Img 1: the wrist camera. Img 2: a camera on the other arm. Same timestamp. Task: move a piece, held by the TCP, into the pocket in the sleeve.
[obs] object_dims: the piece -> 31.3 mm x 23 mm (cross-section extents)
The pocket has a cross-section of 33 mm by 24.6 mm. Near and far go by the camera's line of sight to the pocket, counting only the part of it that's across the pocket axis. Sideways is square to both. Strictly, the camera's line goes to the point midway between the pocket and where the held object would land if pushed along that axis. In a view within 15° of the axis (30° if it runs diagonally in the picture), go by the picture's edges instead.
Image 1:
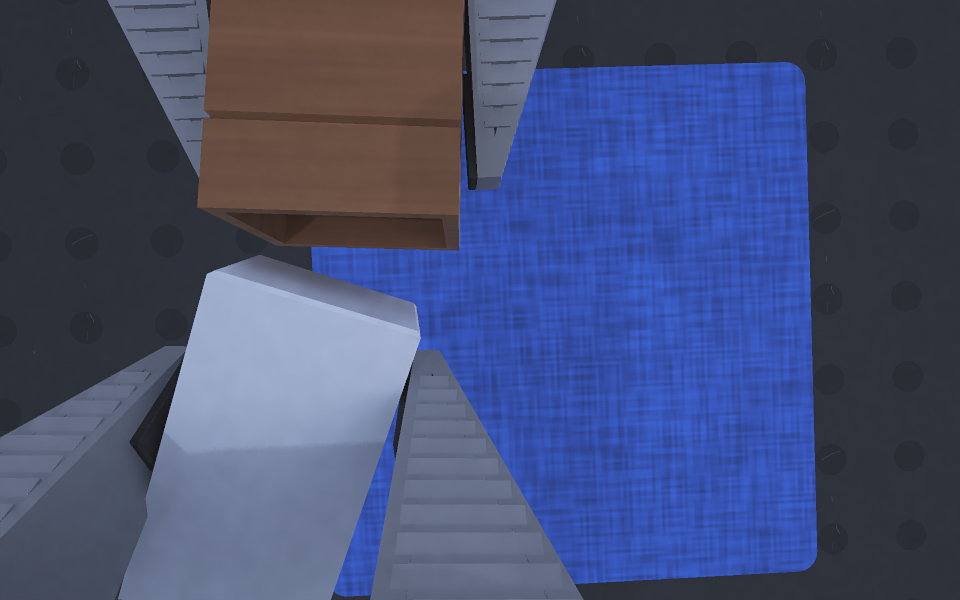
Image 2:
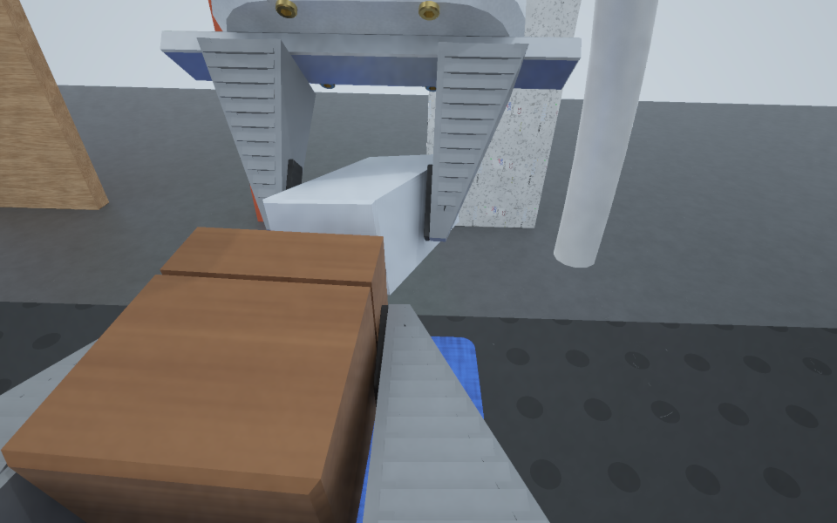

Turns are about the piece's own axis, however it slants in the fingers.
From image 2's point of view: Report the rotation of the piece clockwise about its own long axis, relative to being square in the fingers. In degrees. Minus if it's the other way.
-7.7

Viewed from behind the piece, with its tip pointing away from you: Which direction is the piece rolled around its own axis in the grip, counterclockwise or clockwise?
Clockwise

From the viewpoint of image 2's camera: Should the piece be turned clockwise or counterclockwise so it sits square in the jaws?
Clockwise

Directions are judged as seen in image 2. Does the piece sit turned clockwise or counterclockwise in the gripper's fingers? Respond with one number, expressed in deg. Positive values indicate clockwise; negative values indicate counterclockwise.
-7.7
